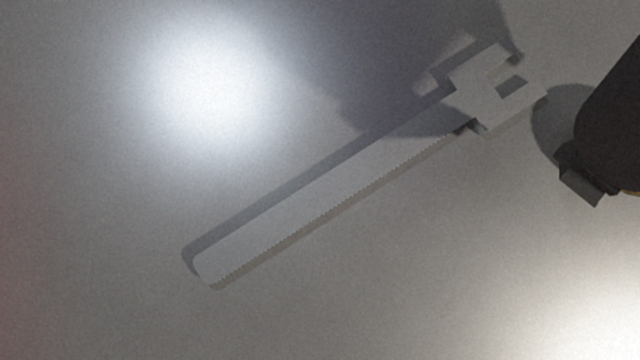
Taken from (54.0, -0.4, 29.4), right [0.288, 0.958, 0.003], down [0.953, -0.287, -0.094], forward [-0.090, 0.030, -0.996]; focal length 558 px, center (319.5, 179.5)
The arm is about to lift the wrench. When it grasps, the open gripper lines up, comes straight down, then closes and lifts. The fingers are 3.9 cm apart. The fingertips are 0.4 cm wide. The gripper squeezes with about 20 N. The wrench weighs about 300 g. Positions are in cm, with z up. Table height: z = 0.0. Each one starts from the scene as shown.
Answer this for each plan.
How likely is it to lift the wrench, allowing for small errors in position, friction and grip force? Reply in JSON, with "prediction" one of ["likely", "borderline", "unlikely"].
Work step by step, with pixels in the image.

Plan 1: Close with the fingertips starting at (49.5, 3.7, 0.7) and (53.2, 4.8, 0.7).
Open fingertips: (366, 127) and (409, 189)
Their height above the table: 0.7 cm
Way in: clear.
The fingers overlap it by 0.3 cm from their tips.
Width at the pads: 1.6 cm
Once gripped, the pads press on it head-on.
Weight: about 300 g
Center of mass: (380, 158), 0.3 cm horizontally from the middle of where it's gripped
The pads can hold that.
Answer: {"prediction": "likely"}

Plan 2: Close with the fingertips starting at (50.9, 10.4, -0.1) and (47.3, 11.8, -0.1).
Open fingertips: (493, 119) and (496, 49)
Their height above the table: -0.1 cm
Way in: a finger hits the wrench at (504, 117).
Answer: {"prediction": "unlikely"}

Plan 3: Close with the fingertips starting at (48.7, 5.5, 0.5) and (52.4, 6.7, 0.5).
Open fingertips: (395, 103) and (439, 163)
Their height above the table: 0.5 cm
Way in: clear.
The fingers overlap it by 0.5 cm from their tips.
Width at the pads: 1.6 cm
Once gripped, the pads press on it head-on.
Weight: about 300 g
Center of mass: (380, 158), 2.4 cm horizontally from the middle of where it's gripped
The pads can hold that.
Answer: {"prediction": "likely"}

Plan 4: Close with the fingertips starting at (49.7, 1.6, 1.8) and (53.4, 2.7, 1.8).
Open fingertips: (331, 138) and (374, 204)
Their height above the table: 1.8 cm
Way in: clear.
Between the pads: nothing. They close 0.8 cm short of it.
Answer: {"prediction": "unlikely"}

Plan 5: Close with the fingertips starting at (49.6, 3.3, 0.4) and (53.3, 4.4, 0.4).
Open fingertips: (360, 131) and (402, 193)
Their height above the table: 0.4 cm
Way in: clear.
The fingers overlap it by 0.6 cm from their tips.
Width at the pads: 1.6 cm
Once gripped, the pads press on it head-on.
Weight: about 300 g
Center of mass: (380, 158), 0.1 cm horizontally from the middle of where it's gripped
The pads can hold that.
Answer: {"prediction": "likely"}
